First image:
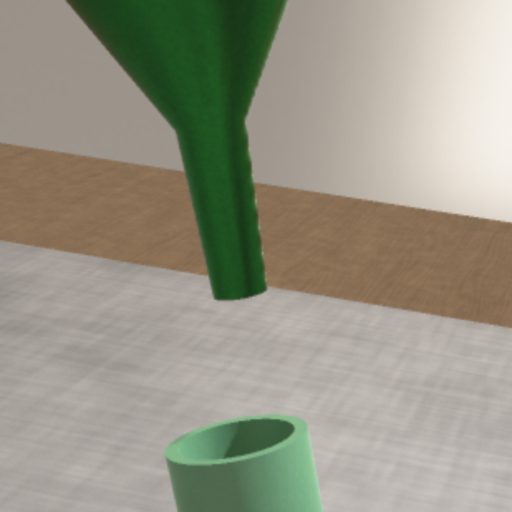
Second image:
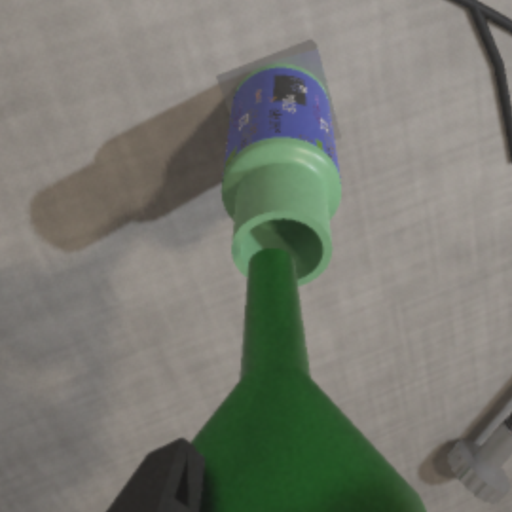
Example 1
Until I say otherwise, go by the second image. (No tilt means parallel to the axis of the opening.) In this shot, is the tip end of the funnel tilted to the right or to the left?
It's tilted to the left.
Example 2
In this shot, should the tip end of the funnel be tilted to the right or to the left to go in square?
It should be tilted to the right.
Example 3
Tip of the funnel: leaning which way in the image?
Left
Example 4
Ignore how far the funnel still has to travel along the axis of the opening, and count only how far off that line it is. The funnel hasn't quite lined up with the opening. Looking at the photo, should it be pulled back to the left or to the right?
It should be pulled back to the right.
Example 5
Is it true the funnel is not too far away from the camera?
Yes
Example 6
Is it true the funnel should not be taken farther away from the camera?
No
